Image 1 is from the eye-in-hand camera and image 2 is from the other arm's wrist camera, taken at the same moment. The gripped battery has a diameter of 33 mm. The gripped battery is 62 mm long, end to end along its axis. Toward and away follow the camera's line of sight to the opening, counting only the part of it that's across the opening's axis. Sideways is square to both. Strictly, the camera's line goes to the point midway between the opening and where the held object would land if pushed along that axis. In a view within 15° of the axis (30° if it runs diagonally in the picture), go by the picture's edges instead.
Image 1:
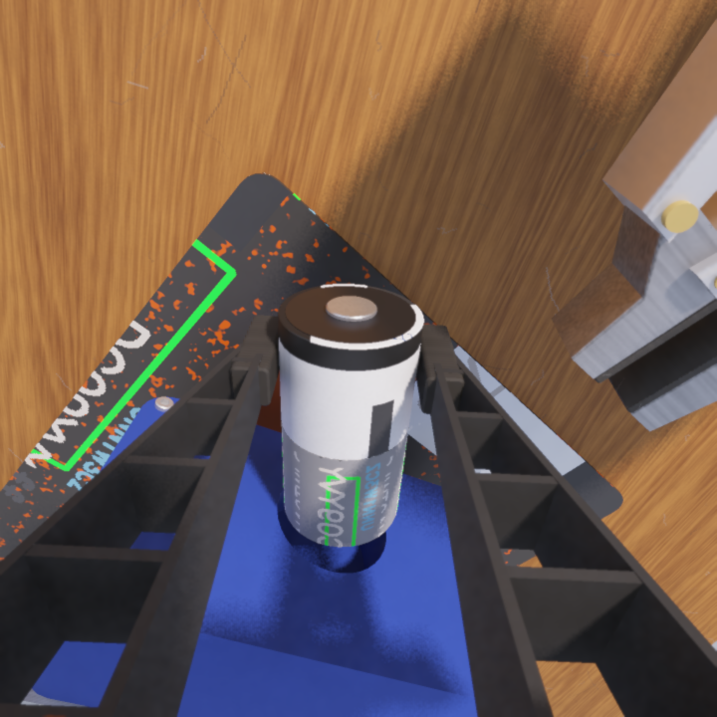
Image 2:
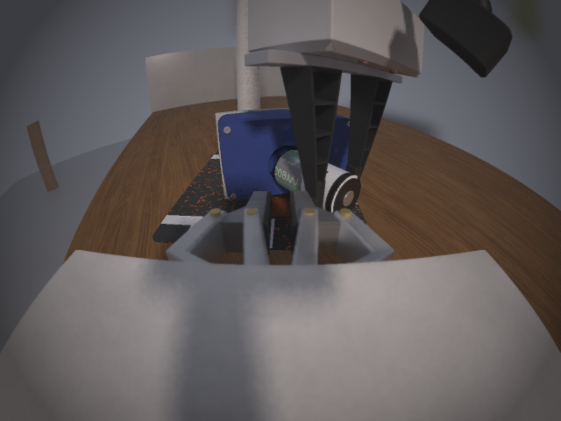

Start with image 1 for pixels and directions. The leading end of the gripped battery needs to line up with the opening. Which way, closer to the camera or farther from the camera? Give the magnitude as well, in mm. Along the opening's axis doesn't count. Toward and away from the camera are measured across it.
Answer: 1 mm closer

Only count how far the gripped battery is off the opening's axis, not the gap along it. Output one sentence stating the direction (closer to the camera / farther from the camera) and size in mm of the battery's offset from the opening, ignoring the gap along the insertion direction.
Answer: The battery is 1 mm farther from the camera.

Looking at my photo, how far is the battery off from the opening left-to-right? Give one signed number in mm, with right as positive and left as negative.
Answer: -1 mm

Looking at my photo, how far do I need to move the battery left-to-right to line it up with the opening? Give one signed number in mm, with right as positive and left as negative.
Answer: +1 mm

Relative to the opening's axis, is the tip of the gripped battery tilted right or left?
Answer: right
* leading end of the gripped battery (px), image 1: (341, 499)
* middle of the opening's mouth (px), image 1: (333, 518)
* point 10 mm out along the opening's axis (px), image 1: (346, 496)
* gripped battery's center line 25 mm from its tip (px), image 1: (344, 433)
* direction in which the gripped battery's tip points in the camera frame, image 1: [-0.06, 0.85, 0.52]
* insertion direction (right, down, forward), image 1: [-0.40, 0.78, 0.48]
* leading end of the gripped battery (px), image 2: (290, 168)
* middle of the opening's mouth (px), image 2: (287, 163)
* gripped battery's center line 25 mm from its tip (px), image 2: (310, 178)
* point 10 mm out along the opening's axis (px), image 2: (291, 168)
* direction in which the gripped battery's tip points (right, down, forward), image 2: [-0.61, -0.45, 0.65]
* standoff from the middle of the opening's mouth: 7 mm
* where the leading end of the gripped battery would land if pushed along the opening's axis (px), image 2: (287, 165)
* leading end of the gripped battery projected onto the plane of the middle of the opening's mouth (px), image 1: (332, 514)
